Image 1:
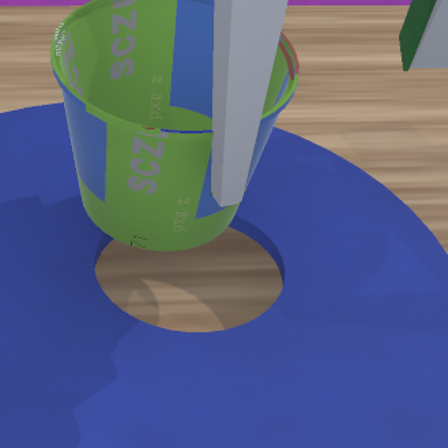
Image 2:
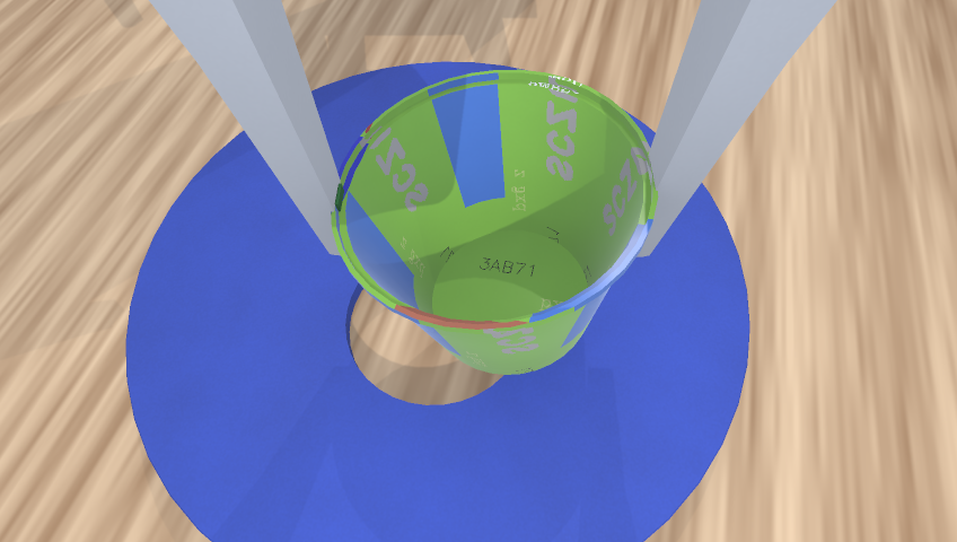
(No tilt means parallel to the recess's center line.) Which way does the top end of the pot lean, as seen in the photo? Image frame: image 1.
Right
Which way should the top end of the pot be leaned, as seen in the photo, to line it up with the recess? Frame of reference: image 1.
Left
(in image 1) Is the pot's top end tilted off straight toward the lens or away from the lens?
Toward the lens, 6 degrees.
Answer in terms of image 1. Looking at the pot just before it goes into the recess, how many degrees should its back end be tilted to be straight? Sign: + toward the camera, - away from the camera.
-6°
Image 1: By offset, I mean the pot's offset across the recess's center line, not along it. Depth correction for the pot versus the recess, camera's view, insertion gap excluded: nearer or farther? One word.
nearer
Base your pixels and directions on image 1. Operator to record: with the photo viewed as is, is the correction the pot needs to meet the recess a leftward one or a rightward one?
Rightward
